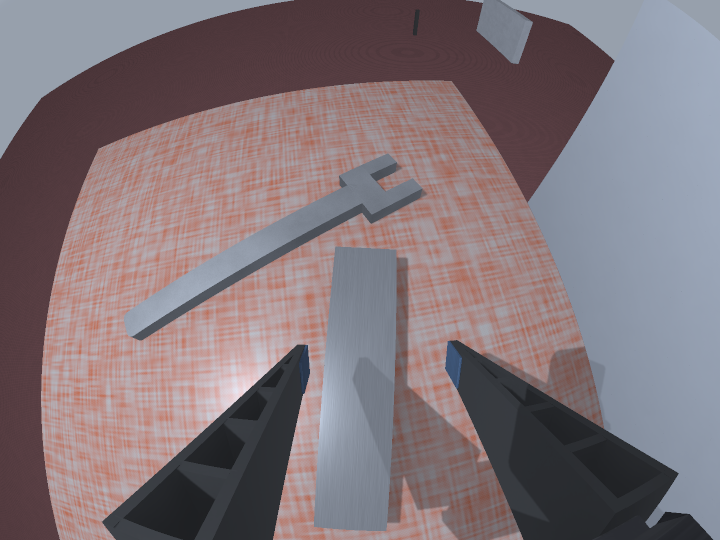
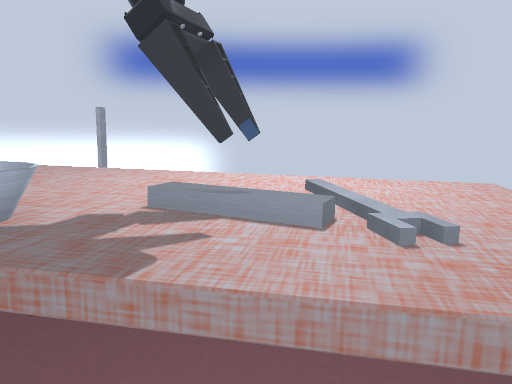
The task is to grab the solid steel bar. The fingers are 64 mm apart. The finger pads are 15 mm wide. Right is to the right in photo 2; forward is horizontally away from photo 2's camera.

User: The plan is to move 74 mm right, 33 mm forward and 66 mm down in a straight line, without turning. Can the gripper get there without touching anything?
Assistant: No
